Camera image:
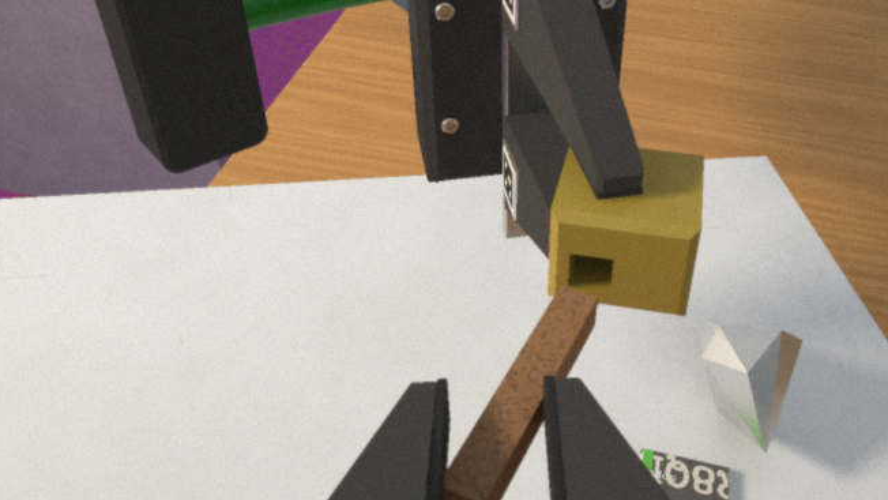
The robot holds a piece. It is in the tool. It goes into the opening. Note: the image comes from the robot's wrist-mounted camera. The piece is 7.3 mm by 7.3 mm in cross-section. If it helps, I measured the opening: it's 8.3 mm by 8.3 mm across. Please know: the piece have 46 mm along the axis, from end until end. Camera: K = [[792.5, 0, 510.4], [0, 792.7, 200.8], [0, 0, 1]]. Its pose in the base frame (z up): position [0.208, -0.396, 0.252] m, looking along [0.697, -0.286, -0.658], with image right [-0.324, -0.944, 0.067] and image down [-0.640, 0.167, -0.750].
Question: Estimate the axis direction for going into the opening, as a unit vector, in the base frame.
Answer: [0.85, -0.52, -0.08]
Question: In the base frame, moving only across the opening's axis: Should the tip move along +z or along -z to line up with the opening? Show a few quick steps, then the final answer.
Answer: Move right ≈ 1.0 mm, along [-0.52, -0.85, -0.01]
Move to the far side ≈ -2.0 mm, along [-0.06, 0.05, -1.00]
z: 1.0 × -0.01 + -2.0 × -1.0 = 2.0 mm
Answer: +z
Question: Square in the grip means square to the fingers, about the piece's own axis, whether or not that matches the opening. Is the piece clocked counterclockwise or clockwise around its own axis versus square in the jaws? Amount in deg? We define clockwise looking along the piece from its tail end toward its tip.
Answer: Clockwise, 2°
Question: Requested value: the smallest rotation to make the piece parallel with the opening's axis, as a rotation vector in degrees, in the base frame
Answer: [2, 2, 13]
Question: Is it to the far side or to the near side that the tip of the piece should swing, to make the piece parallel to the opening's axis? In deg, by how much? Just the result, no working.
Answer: Far side, 3°
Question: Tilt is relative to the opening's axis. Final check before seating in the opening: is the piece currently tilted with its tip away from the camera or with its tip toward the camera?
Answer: It is tilted with its tip 3° toward the camera.
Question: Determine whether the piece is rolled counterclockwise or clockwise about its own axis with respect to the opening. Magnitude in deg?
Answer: Clockwise, 1°
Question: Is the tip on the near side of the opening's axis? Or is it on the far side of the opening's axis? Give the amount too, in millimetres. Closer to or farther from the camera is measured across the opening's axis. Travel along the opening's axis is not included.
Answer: Far side, 2.0 mm
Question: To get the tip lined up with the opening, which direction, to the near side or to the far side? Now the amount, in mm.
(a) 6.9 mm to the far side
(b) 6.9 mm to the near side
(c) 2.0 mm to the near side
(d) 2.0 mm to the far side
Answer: c
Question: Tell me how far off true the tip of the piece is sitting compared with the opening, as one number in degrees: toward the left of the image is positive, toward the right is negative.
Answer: -13°
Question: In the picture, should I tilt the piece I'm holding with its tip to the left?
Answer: Yes
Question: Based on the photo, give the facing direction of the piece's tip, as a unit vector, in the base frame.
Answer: [0.71, -0.70, -0.03]
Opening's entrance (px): (590, 273)
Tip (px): (578, 305)
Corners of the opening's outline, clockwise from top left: (569, 253), (613, 259), (610, 292), (567, 286)
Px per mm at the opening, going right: 5.3
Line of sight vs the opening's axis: 41°
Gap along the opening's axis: 7.2 mm
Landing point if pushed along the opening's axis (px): (583, 280)
